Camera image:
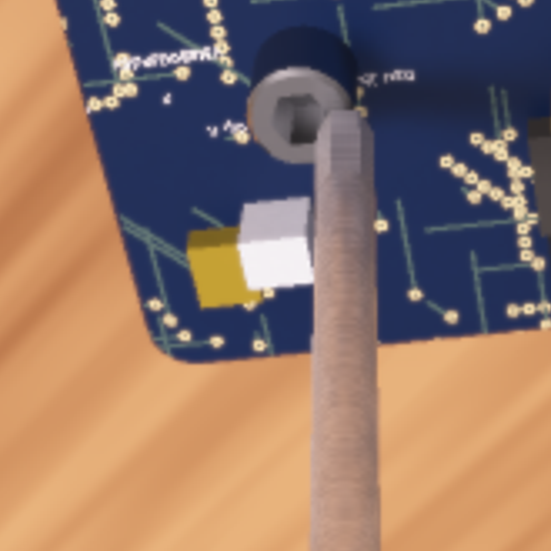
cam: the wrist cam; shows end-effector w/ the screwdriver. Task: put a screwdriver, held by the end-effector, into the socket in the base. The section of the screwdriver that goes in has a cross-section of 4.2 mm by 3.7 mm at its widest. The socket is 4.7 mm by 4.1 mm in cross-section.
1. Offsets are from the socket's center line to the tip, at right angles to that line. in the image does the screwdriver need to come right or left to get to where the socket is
left
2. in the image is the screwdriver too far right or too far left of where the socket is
too far right
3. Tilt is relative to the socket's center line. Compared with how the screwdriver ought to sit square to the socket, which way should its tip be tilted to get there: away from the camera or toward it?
Toward it
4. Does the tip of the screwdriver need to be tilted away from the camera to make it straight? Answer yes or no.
no
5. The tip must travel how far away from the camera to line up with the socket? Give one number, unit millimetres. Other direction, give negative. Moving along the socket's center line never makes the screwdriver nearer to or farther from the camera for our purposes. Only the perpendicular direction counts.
-0.3
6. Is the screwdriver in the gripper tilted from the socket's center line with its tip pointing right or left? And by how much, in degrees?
3 degrees left
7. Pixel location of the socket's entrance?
(300, 120)
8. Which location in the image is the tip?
(345, 132)
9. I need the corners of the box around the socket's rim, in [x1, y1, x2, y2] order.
[269, 94, 330, 145]
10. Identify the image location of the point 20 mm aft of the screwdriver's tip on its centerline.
(345, 269)
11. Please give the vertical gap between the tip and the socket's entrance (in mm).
0.4
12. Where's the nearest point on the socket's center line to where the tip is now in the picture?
(299, 123)
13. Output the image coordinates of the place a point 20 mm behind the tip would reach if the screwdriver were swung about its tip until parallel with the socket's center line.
(326, 297)
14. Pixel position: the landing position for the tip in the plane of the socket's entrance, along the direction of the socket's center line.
(345, 129)
